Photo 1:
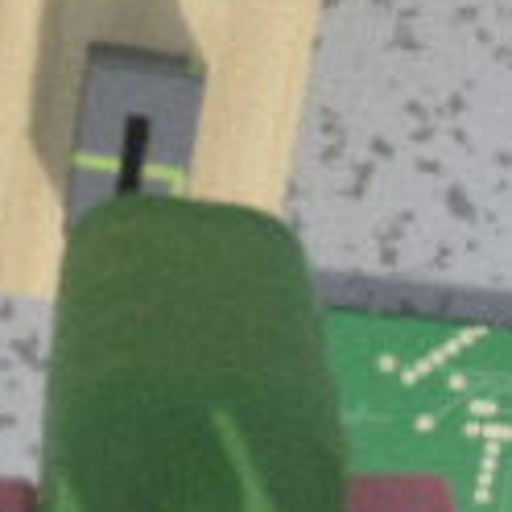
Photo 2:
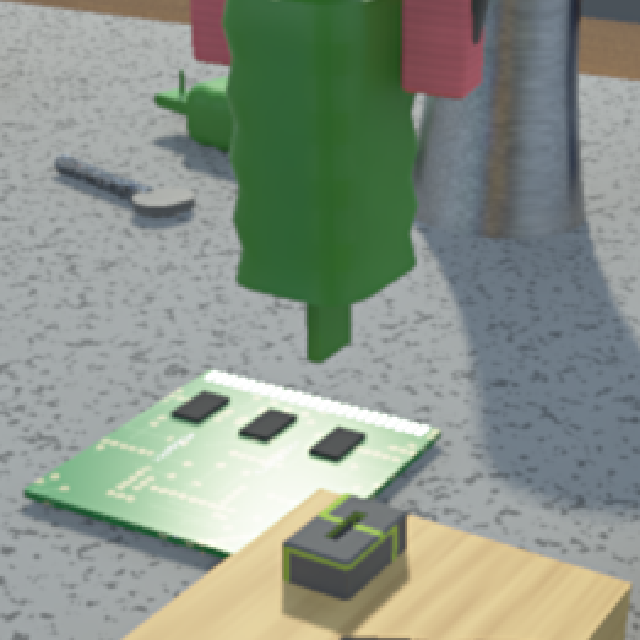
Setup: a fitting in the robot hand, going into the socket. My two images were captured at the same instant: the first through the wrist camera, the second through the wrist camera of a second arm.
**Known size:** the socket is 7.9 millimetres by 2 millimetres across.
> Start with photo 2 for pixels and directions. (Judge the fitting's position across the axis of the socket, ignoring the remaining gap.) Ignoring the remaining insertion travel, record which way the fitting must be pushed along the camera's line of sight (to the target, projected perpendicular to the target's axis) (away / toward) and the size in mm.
Toward, 2.9 mm

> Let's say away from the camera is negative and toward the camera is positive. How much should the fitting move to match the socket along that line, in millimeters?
+2.9 mm

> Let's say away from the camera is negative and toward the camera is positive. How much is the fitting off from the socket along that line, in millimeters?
-2.9 mm

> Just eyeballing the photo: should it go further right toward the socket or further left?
It should go further right.

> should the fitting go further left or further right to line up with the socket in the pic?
further right

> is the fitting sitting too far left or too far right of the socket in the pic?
too far left

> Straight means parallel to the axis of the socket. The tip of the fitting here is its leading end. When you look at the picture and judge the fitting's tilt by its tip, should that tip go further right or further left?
The tip should go further left.

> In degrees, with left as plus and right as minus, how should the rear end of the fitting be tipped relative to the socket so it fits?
-2°

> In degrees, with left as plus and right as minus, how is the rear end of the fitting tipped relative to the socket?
+2°
